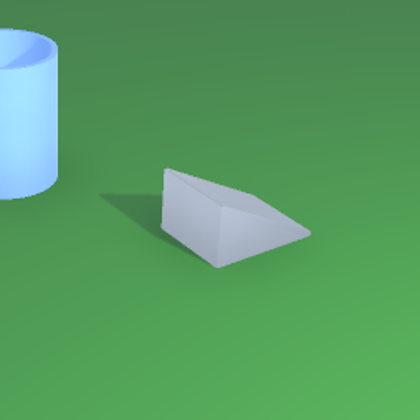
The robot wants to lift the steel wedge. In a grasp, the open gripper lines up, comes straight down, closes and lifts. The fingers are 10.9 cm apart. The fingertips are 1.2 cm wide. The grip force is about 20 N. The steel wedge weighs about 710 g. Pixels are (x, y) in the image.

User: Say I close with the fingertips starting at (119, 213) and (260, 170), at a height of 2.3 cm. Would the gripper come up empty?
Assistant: Yes
